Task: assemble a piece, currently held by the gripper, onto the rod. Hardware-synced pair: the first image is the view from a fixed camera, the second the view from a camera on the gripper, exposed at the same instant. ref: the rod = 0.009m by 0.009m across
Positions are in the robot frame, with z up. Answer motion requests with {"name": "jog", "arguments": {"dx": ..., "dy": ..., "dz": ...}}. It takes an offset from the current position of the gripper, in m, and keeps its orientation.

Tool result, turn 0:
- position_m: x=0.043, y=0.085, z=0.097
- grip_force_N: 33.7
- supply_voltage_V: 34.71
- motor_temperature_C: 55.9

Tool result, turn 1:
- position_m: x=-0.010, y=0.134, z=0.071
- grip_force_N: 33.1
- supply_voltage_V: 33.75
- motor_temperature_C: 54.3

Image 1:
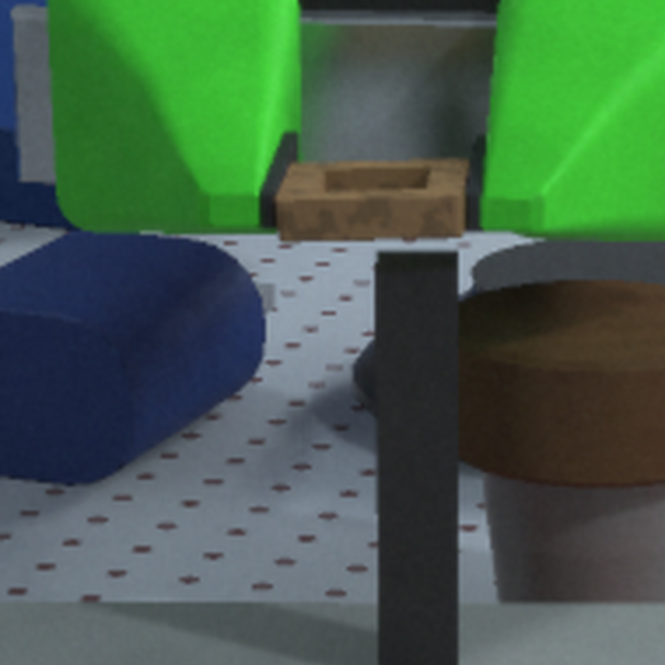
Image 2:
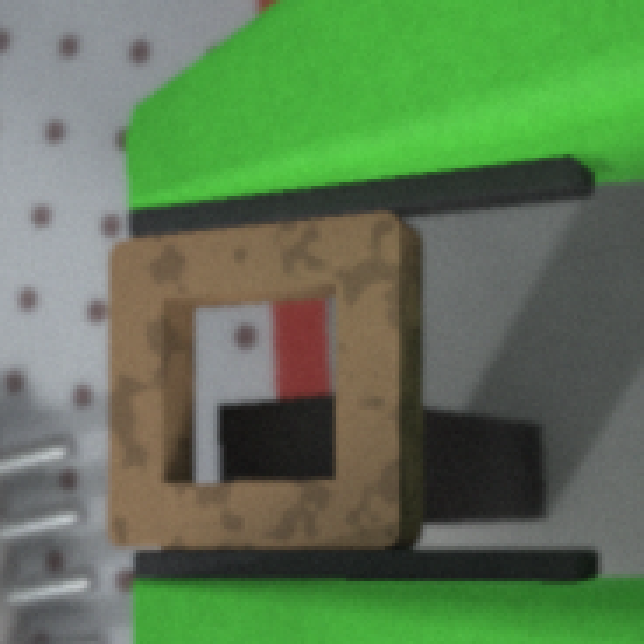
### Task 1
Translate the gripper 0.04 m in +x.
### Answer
{"name": "jog", "arguments": {"dx": 0.040, "dy": 0.000, "dz": 0.000}}

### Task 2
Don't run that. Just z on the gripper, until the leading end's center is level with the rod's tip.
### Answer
{"name": "jog", "arguments": {"dx": 0.000, "dy": 0.000, "dz": -0.004}}

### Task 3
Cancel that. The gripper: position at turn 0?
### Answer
x=0.043, y=0.085, z=0.097

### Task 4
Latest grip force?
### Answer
33.1 N

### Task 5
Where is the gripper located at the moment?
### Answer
x=-0.010, y=0.134, z=0.071
